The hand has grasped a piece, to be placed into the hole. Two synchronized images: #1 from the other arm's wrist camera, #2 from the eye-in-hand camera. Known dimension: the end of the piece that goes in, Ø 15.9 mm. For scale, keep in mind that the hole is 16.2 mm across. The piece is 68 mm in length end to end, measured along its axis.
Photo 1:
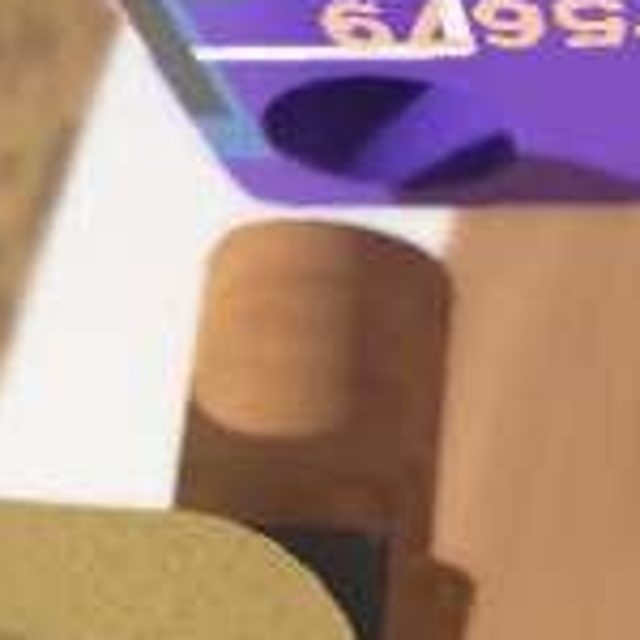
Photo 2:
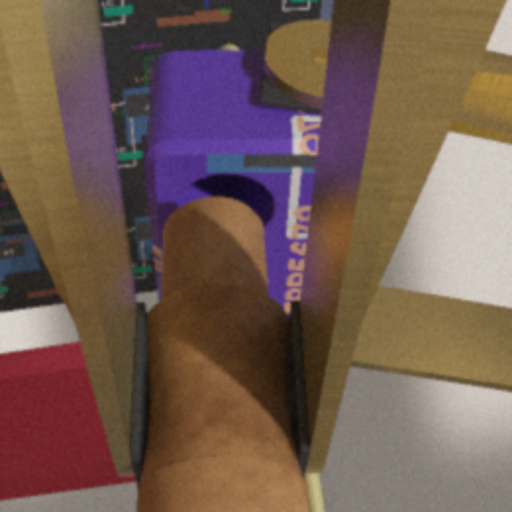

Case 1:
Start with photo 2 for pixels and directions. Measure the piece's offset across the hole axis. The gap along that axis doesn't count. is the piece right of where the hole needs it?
no
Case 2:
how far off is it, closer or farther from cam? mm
closer, 3.7 mm
